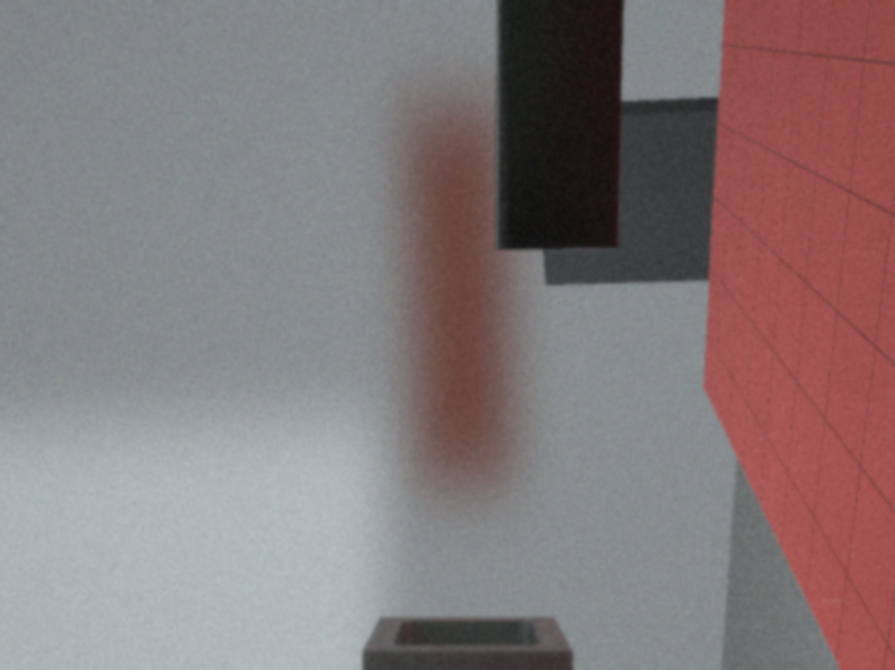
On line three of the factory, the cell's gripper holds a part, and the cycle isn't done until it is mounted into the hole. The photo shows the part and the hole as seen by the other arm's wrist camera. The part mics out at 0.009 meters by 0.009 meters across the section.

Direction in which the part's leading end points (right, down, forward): [0.00, 0.98, 0.18]
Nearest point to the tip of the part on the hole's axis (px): (466, 225)
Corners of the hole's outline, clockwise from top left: (402, 620), (532, 620), (542, 645), (392, 645)
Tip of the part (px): (553, 249)

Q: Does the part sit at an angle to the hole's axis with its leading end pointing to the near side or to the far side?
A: Far side

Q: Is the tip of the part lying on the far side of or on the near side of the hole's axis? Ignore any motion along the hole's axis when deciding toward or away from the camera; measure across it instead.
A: Far side

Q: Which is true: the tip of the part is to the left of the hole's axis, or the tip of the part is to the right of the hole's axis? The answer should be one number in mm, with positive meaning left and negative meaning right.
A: -6

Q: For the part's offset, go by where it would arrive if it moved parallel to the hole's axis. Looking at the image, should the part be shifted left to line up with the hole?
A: Yes
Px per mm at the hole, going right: 14.3
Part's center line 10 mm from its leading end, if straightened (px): (552, 123)
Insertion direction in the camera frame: [0.00, 1.00, -0.02]
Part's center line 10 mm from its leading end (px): (555, 117)

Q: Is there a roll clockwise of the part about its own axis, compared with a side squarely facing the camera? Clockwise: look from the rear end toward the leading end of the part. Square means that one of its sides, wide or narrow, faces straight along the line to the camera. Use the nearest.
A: No
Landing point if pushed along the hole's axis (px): (554, 613)
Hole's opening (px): (467, 632)
